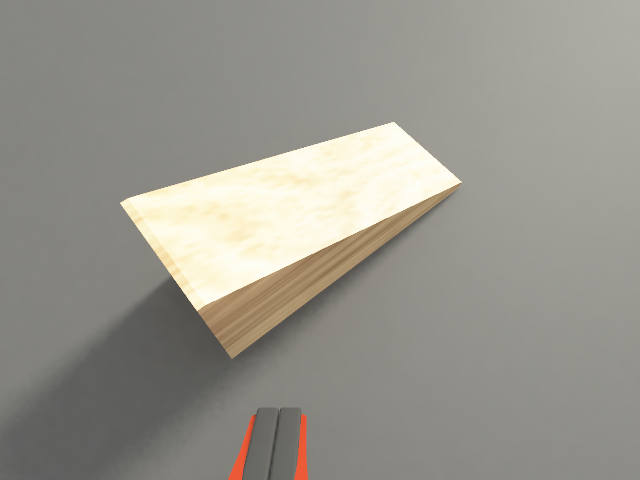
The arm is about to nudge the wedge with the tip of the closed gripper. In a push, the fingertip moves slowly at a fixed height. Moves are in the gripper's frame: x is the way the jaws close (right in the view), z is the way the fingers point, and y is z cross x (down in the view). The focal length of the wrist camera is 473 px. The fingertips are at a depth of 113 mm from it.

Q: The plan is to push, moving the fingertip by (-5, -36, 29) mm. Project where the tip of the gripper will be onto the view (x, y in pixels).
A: (268, 244)

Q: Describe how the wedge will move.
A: It slides, and turns clockwise by about 20° (seen from above).
